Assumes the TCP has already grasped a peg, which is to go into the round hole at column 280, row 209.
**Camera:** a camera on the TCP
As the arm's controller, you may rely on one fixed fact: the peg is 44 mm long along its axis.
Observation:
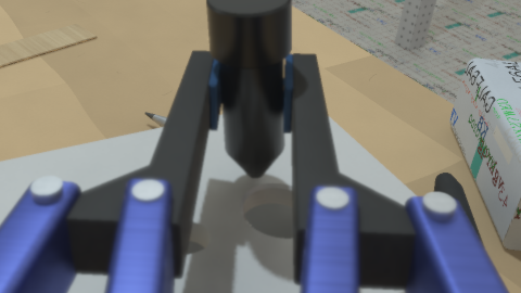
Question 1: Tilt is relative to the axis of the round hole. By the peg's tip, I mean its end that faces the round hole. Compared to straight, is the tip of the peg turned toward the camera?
No
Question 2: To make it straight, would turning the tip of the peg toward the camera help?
Yes
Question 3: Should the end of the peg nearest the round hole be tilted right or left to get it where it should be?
left
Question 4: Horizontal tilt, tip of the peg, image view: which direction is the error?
Right
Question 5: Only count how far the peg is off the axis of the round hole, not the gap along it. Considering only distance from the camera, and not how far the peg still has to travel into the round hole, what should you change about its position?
Move it closer to the camera
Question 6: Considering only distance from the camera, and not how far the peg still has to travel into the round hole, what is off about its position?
It is too far from the camera
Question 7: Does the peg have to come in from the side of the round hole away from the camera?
Yes
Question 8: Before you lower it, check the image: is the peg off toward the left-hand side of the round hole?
Yes
